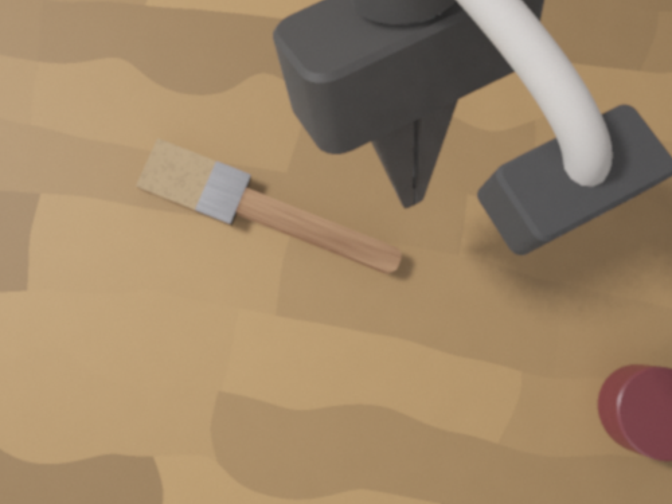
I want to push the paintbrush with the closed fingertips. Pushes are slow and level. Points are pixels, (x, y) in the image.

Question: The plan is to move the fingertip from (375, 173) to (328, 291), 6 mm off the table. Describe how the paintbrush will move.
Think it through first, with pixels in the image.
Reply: In the image, it goes mostly down.
The center of mass is at (250, 205).
The push's line passes right of the center of mass.
Pushing down, right of the center of mass, turns it clockwise.
Answer: It slides, and turns clockwise by about 25° (seen from above).
